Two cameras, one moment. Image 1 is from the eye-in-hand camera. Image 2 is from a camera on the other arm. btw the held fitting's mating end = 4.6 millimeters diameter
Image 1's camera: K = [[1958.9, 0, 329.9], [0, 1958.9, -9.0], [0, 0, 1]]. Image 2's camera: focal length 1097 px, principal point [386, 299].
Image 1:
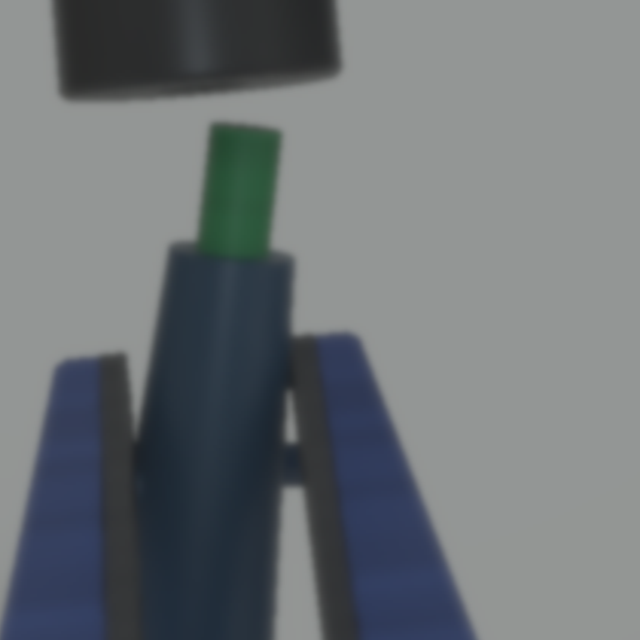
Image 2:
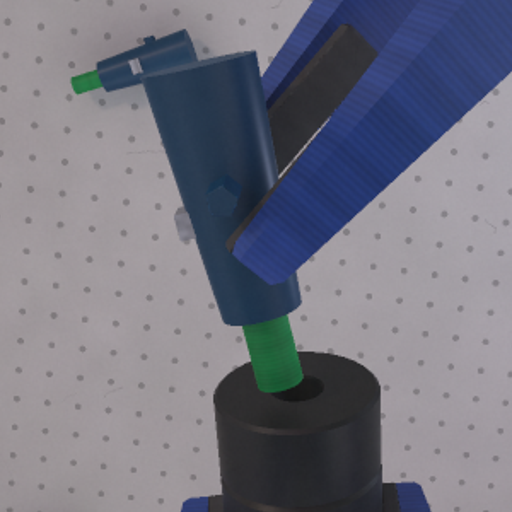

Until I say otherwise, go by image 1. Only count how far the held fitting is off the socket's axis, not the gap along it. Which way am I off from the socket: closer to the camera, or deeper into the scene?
Deeper into the scene.

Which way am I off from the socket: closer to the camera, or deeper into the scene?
Deeper into the scene.

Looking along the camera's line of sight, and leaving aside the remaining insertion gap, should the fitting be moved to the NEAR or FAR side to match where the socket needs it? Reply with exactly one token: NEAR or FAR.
NEAR

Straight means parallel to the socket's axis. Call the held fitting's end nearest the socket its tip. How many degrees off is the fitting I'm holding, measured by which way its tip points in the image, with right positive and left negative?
11°

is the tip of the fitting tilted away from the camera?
no

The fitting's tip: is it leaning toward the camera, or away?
toward

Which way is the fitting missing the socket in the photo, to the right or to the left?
It's missing it to the right.

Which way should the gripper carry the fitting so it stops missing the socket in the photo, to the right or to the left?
It should carry it to the left.

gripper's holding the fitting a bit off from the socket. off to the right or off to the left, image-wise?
to the right
